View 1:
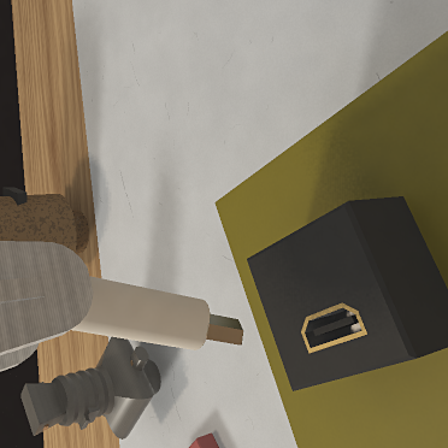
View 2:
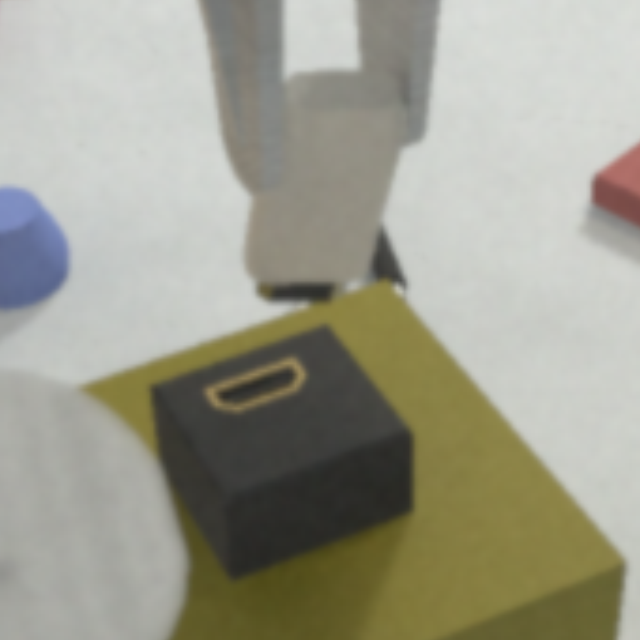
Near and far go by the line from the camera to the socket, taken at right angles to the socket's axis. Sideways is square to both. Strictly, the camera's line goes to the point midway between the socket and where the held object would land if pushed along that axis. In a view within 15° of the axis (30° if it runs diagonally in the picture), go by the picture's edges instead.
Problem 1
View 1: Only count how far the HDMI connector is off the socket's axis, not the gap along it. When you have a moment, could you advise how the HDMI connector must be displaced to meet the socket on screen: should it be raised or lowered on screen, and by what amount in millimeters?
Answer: Lowered, 4.5 mm

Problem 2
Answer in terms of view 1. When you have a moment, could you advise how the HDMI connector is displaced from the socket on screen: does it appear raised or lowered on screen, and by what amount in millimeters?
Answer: Raised, 4.5 mm

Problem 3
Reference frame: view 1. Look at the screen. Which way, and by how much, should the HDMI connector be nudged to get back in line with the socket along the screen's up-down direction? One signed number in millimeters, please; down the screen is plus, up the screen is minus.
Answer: +4.5 mm

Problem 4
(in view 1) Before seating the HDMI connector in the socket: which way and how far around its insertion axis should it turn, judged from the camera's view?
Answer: counterclockwise 19.8°

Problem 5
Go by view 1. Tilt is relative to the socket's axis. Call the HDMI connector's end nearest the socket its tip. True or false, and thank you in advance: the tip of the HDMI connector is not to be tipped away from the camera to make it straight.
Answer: False

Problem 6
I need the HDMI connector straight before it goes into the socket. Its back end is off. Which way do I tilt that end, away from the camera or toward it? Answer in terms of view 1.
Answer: Toward the camera.

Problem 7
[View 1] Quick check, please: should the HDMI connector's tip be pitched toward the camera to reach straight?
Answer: No

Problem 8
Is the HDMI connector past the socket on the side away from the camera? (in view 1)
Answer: Yes

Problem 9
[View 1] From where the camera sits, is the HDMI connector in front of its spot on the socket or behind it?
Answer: behind

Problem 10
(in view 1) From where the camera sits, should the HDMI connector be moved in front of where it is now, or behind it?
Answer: in front

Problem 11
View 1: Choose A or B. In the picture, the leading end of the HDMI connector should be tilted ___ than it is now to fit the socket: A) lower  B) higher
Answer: B

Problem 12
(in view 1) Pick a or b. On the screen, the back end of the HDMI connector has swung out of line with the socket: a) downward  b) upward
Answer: b
